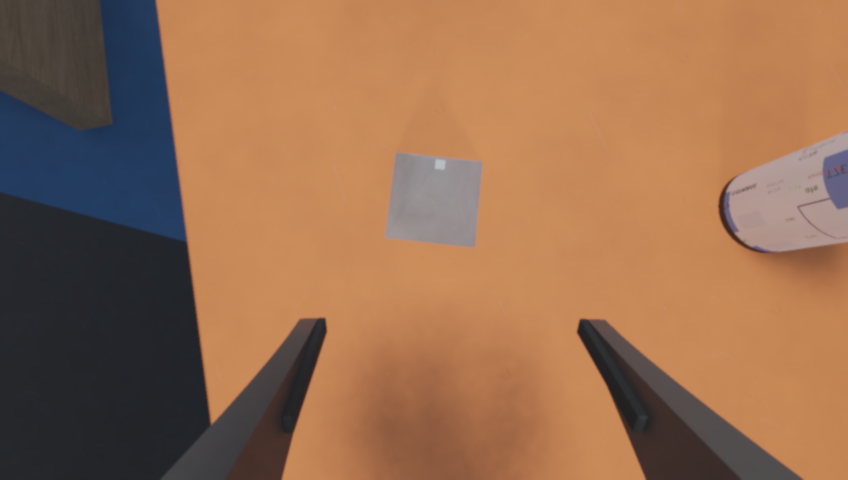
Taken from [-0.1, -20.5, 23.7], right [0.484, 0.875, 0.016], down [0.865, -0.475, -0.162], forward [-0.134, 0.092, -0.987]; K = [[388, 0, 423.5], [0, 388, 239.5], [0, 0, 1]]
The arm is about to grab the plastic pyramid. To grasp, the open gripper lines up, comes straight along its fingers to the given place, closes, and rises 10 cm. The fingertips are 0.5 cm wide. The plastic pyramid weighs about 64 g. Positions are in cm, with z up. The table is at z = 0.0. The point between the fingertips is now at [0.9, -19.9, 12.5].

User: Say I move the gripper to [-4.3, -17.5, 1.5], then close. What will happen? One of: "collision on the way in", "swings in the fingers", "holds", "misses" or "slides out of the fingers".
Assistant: holds
